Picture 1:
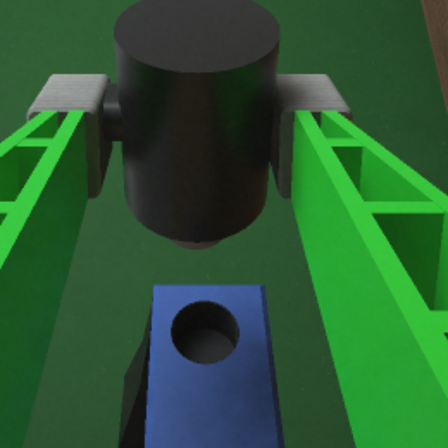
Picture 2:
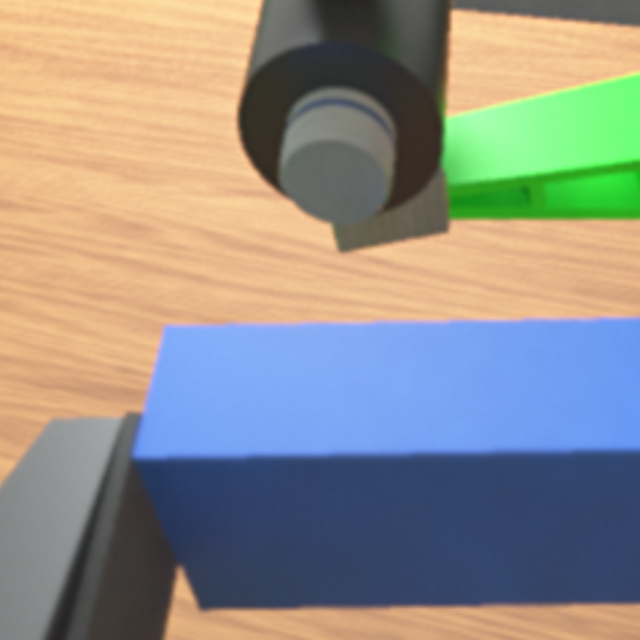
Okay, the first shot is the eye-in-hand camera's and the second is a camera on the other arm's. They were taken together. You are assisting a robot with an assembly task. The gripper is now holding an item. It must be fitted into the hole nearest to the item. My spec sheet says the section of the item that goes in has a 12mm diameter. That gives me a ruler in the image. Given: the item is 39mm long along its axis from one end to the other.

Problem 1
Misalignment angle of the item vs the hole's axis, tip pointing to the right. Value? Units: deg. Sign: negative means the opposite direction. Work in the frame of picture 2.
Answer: 0
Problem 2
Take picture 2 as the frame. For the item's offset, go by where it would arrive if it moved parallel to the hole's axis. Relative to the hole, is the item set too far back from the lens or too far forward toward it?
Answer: Too far forward toward the lens, 2 mm.
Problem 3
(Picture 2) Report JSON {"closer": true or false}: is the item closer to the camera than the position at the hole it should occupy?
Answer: {"closer": true}
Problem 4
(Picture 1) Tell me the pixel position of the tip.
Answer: (195, 222)
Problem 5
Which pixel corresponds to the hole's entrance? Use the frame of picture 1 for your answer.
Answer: (205, 330)
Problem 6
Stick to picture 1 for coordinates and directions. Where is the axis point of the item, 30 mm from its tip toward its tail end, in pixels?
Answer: (196, 77)
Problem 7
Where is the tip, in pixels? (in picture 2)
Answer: (335, 183)
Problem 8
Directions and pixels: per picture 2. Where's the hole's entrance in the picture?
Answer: (313, 393)
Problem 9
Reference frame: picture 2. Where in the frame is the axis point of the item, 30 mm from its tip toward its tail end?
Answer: (356, 28)
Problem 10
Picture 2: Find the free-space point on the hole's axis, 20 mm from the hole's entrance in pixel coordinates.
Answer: (332, 252)
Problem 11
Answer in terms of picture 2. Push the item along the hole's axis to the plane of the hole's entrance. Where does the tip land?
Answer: (308, 379)
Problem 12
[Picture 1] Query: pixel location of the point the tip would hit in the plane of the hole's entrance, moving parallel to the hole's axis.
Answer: (194, 329)
